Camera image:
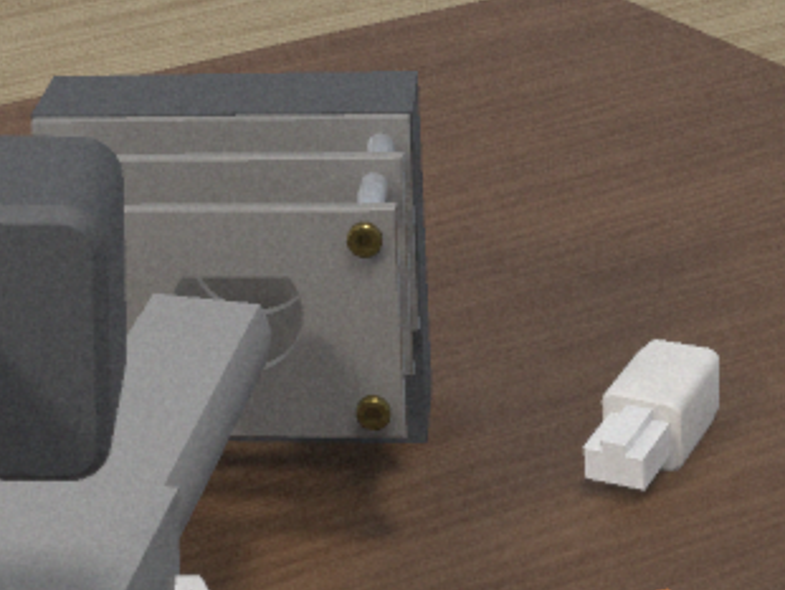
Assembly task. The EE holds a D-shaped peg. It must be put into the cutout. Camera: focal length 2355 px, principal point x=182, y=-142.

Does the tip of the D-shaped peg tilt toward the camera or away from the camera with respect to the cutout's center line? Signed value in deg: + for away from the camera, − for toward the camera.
-2
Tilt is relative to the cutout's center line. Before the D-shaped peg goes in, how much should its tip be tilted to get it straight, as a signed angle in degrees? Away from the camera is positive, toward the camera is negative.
+2°
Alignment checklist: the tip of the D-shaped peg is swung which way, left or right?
right
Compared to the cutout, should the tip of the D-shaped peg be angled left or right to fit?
Left.
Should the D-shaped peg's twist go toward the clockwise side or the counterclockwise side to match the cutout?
counterclockwise
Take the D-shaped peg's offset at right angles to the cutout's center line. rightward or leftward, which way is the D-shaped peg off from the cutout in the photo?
leftward
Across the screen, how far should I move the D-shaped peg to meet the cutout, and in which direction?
4.0 mm to the right
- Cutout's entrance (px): x=237, y=312
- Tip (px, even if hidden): x=207, y=331
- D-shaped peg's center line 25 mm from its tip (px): x=169, y=400
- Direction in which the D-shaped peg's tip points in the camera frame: [0.26, -0.26, 0.93]
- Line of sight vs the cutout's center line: 27°
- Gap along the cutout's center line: 10.5 mm
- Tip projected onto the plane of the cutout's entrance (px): x=215, y=305
